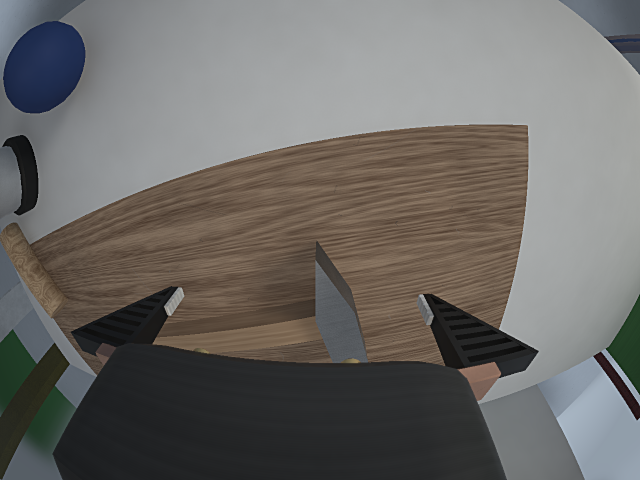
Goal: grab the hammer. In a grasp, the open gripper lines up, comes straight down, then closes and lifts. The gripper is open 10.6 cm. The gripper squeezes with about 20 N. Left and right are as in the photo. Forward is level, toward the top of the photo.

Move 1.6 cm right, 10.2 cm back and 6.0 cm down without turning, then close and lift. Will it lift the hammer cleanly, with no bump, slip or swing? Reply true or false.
false

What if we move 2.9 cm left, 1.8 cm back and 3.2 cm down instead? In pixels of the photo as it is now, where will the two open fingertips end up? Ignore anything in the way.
(175, 281) and (345, 290)

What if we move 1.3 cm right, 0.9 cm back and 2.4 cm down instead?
(227, 280) and (422, 283)

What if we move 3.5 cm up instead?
(146, 345) and (445, 360)
